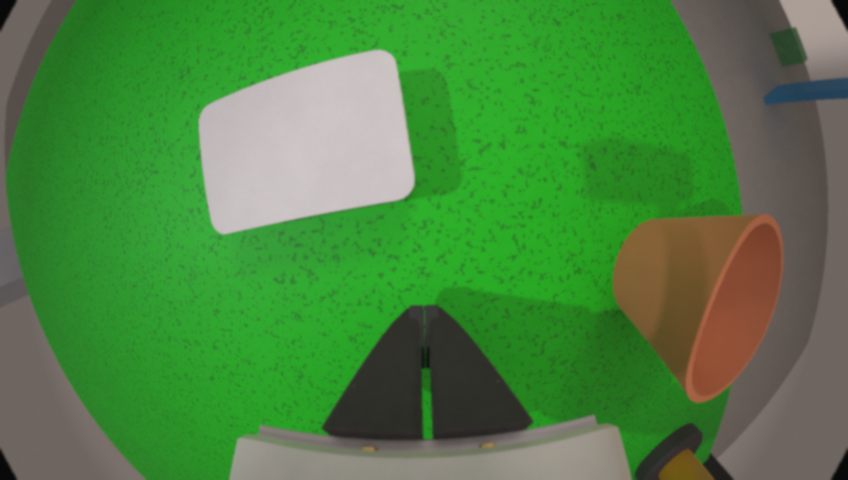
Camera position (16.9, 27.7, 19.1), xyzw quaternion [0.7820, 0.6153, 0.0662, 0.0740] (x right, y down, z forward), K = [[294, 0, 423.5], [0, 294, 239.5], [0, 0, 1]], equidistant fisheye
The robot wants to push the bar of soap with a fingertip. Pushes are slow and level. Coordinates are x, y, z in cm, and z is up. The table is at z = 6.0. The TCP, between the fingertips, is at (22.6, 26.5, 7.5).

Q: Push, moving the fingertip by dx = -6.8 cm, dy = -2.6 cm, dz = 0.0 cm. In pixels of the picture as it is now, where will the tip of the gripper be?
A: (323, 179)

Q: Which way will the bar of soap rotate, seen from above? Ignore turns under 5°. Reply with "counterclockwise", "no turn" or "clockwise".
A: no turn

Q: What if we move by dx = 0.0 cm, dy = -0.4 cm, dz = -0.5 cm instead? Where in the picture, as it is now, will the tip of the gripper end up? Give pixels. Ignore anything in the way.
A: (416, 315)

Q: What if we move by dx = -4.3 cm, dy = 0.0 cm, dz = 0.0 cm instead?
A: (399, 223)

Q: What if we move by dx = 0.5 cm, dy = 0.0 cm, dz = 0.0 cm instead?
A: (426, 327)
